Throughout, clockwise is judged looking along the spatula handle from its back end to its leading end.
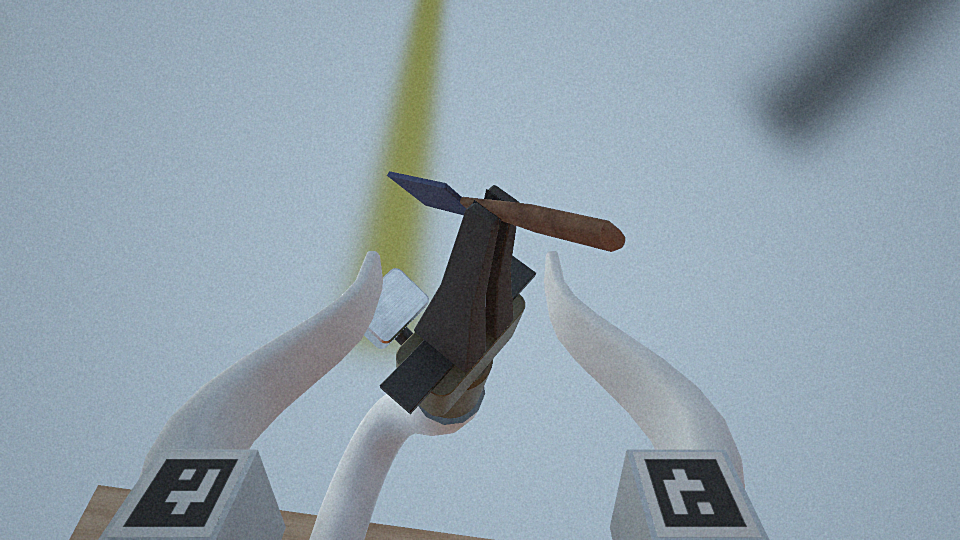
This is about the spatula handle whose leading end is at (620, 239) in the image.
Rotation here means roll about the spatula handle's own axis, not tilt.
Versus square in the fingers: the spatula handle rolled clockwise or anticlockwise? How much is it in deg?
clockwise, 27 degrees

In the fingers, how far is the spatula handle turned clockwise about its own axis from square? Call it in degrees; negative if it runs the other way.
27
